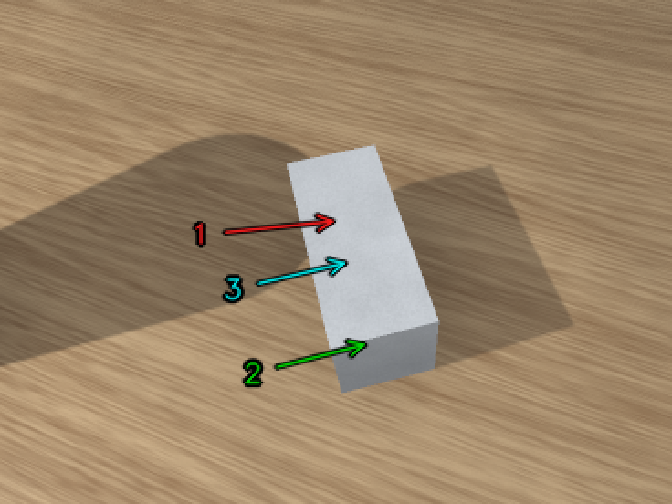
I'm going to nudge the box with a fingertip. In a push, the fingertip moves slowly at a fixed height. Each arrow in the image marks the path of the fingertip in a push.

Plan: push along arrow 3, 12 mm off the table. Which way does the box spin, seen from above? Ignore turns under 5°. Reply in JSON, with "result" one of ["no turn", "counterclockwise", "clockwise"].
{"result": "clockwise"}
